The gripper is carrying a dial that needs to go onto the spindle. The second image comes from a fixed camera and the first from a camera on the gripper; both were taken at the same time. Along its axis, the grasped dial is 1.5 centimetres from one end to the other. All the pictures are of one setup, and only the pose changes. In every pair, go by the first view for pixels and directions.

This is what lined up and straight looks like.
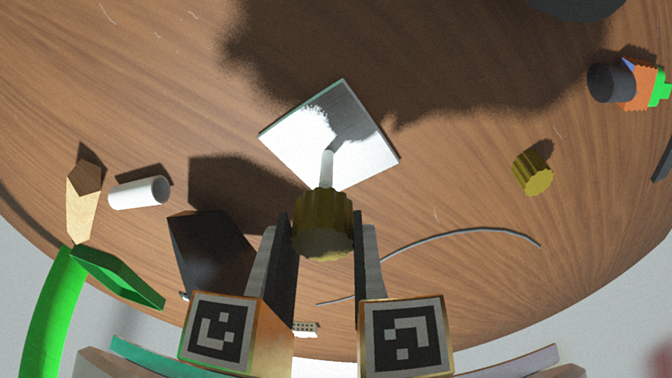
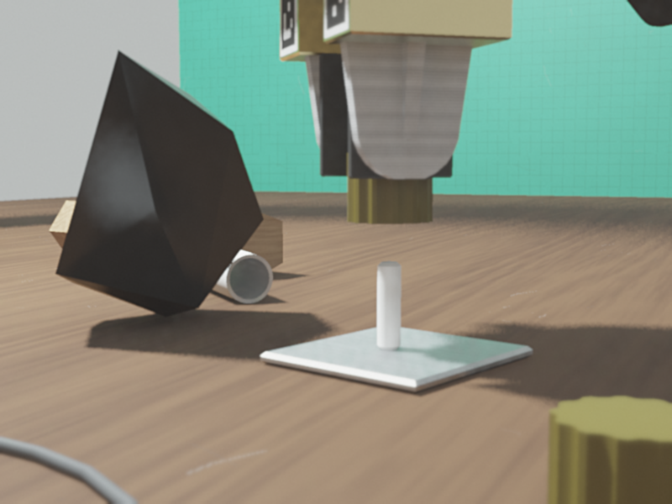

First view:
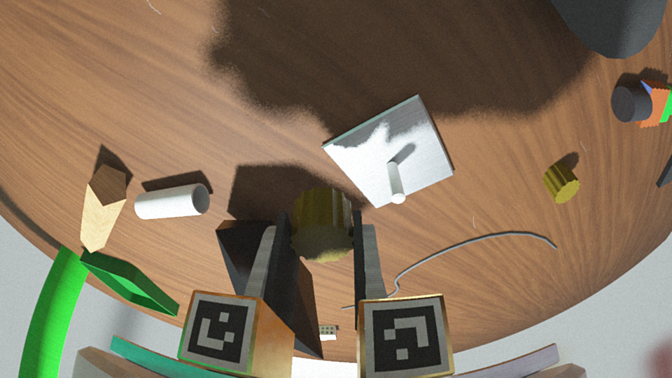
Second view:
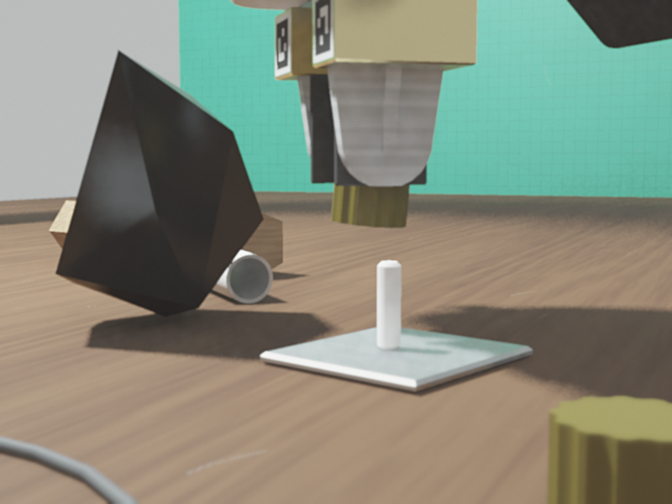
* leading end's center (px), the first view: (322, 208)

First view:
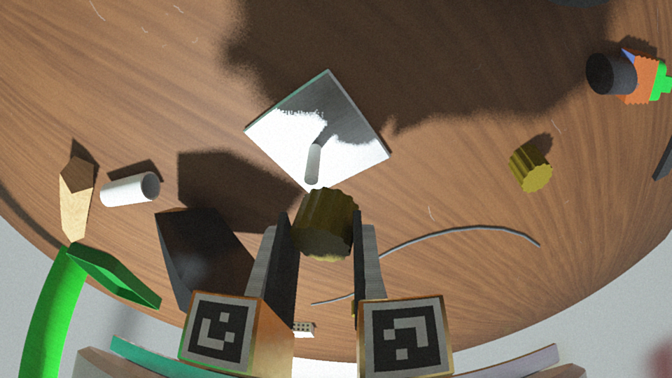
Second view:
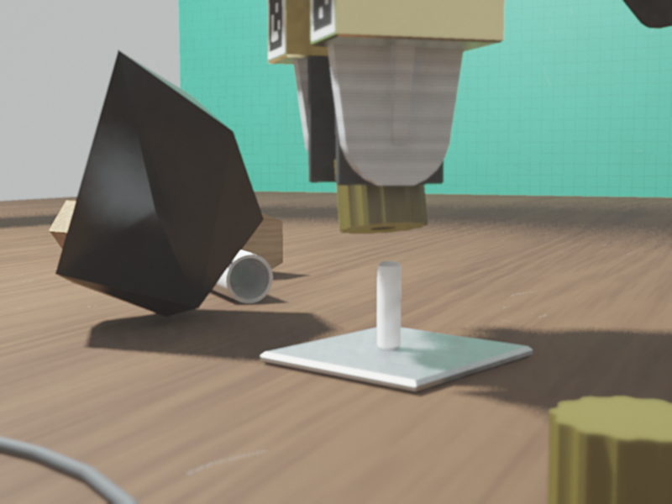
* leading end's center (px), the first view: (330, 207)

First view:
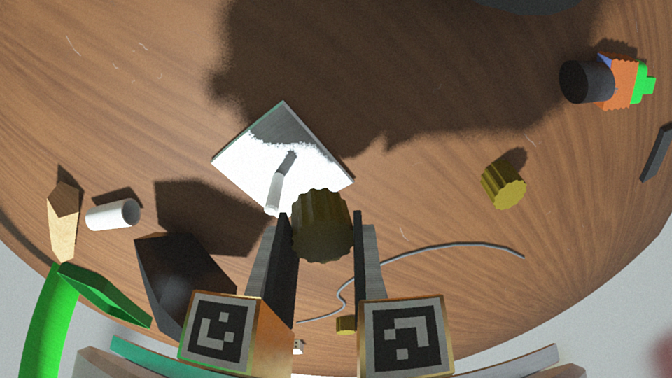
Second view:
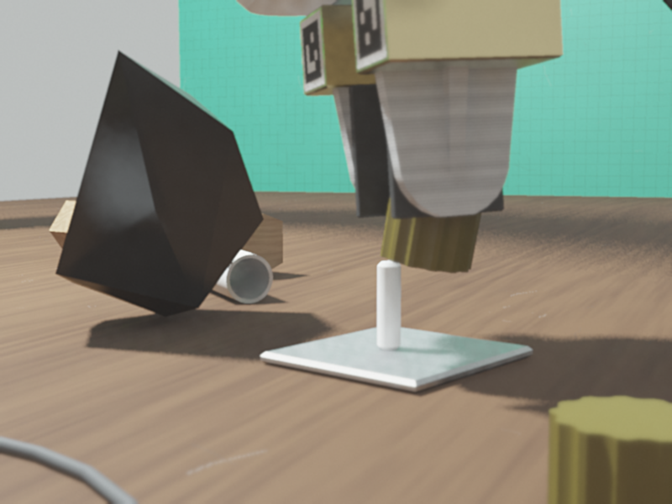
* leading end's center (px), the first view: (318, 210)

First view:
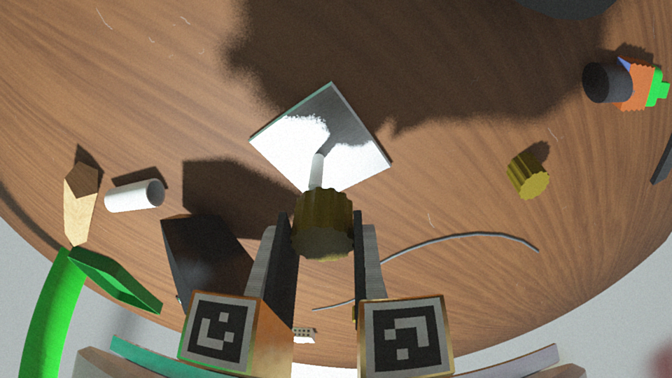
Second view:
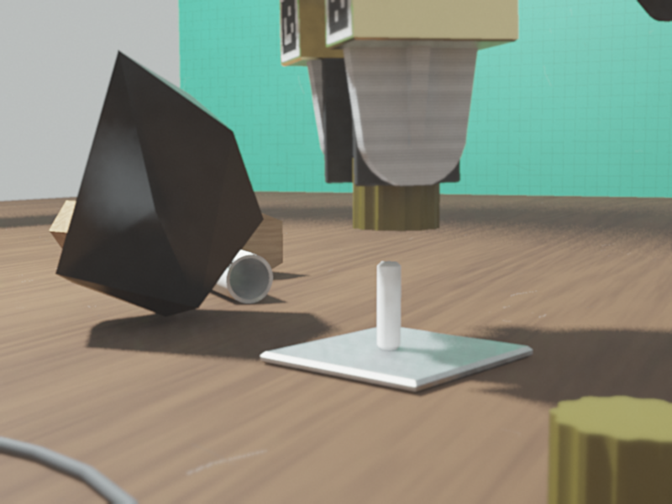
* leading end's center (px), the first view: (324, 207)

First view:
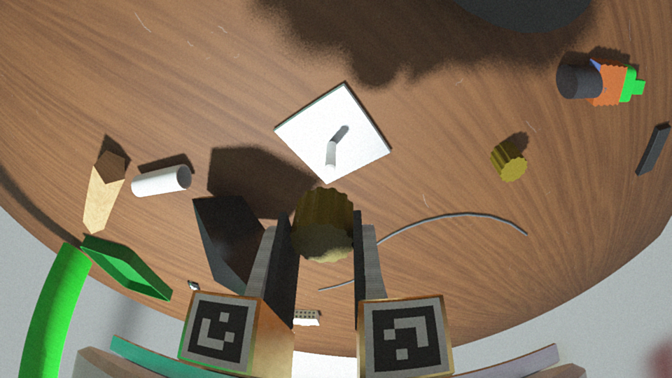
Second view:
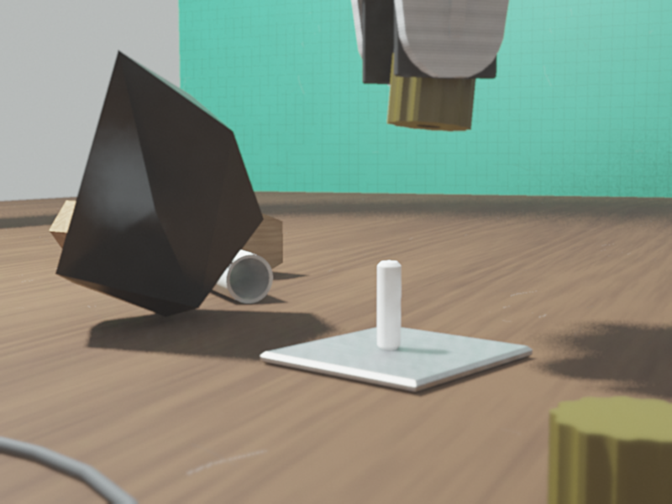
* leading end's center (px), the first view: (325, 208)
